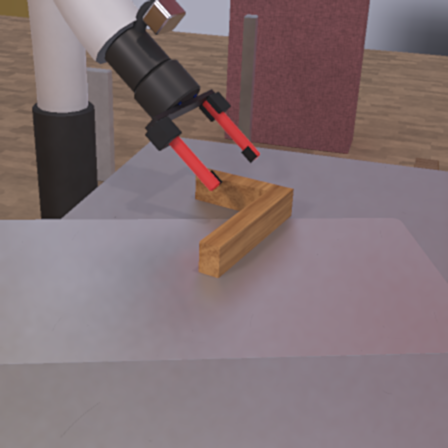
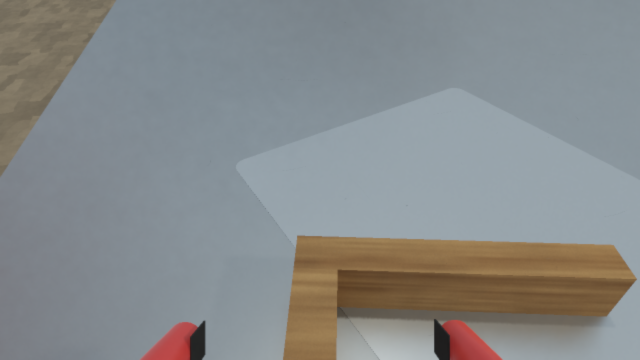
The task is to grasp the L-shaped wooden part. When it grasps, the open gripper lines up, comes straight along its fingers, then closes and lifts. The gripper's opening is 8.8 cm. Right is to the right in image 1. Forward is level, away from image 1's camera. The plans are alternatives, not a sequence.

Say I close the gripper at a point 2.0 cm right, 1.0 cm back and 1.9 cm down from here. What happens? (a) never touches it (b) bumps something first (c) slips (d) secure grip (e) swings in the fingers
d

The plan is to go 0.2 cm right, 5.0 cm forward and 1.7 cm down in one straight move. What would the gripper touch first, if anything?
The L-shaped wooden part

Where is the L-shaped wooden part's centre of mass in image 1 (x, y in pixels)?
[244, 213]

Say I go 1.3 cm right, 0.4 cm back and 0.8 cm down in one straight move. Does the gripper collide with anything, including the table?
No

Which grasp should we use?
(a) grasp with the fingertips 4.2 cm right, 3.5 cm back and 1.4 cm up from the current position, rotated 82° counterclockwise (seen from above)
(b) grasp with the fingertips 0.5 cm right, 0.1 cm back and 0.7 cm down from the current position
(b)

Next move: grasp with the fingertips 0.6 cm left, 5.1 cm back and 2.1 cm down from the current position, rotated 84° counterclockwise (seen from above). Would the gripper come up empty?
No.

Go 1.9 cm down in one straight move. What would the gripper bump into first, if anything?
Nothing

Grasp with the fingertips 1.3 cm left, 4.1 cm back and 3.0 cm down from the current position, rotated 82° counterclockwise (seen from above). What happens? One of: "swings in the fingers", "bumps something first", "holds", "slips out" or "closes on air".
bumps something first

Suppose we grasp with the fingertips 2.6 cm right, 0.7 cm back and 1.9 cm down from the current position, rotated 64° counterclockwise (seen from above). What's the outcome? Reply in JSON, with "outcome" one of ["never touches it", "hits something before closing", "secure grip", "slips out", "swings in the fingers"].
{"outcome": "hits something before closing"}

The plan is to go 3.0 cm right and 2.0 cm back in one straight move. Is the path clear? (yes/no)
yes

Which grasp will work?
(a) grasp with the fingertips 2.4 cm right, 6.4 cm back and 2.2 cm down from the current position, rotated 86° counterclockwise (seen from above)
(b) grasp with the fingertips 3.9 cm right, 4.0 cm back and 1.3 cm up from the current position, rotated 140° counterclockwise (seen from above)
(a)
